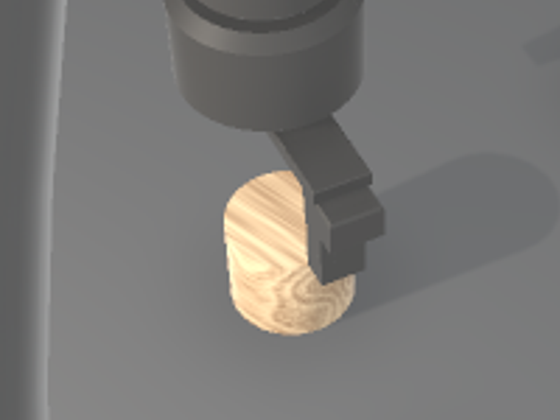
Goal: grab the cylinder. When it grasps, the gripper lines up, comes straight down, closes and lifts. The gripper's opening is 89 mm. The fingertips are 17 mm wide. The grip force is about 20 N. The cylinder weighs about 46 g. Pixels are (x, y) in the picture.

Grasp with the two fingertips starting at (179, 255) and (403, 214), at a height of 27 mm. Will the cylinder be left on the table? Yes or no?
No
